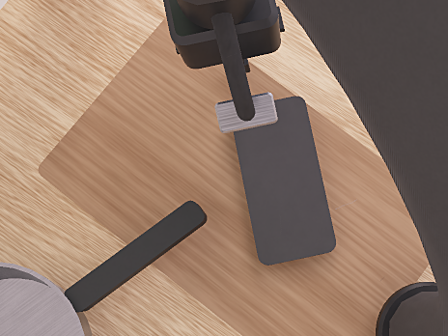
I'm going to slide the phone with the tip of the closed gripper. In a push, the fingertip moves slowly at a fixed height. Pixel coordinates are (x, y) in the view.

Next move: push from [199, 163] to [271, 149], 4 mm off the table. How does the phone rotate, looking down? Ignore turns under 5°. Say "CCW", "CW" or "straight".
CW
